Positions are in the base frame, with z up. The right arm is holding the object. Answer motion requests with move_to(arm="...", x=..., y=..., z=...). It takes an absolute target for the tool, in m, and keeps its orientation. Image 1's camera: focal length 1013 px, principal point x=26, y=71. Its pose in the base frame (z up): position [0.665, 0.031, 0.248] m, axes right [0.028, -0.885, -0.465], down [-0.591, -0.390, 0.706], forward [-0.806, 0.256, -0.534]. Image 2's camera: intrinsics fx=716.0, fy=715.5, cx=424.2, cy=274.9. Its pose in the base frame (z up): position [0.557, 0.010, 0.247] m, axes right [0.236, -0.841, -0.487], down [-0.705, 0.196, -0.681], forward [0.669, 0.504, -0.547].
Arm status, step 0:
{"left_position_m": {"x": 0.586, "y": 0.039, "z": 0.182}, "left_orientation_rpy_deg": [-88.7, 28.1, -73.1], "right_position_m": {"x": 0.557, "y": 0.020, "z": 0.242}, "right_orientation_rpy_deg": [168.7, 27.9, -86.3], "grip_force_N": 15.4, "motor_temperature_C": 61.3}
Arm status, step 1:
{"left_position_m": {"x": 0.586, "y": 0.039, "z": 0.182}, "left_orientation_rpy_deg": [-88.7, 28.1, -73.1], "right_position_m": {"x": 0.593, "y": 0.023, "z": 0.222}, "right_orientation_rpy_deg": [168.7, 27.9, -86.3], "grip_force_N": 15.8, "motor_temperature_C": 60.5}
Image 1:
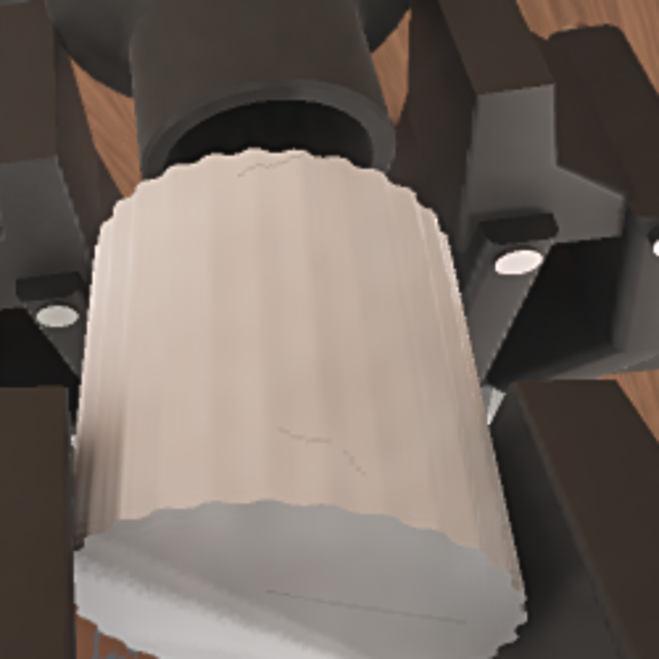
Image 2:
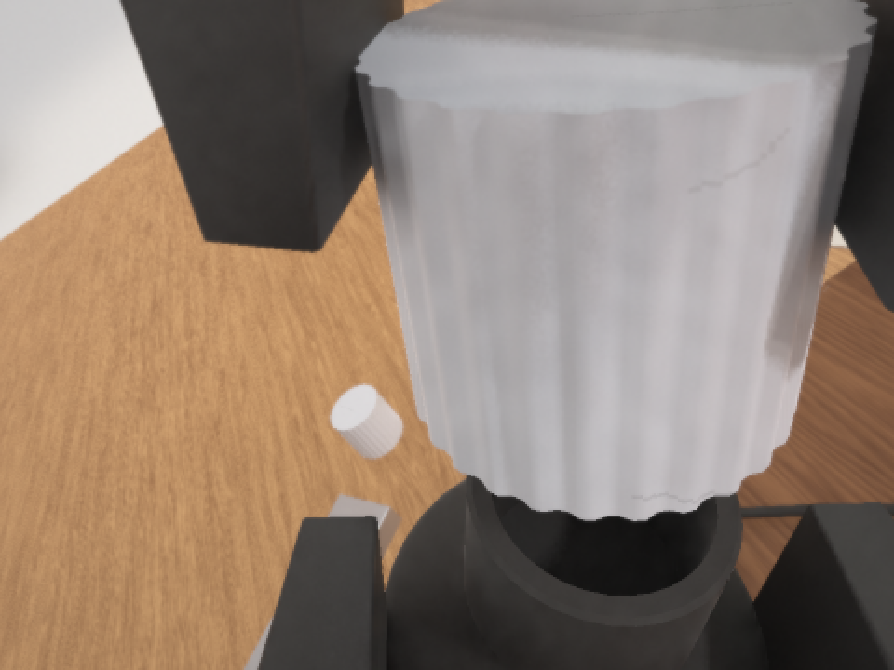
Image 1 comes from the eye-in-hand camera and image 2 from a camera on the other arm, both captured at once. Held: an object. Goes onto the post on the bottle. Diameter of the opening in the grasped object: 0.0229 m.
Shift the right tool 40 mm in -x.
move_to(arm="right", x=0.553, y=0.023, z=0.222)
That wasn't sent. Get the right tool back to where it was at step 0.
move_to(arm="right", x=0.557, y=0.020, z=0.242)
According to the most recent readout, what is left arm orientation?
[-88.7, 28.1, -73.1]
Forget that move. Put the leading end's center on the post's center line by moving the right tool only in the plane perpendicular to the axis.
move_to(arm="right", x=0.591, y=0.021, z=0.221)
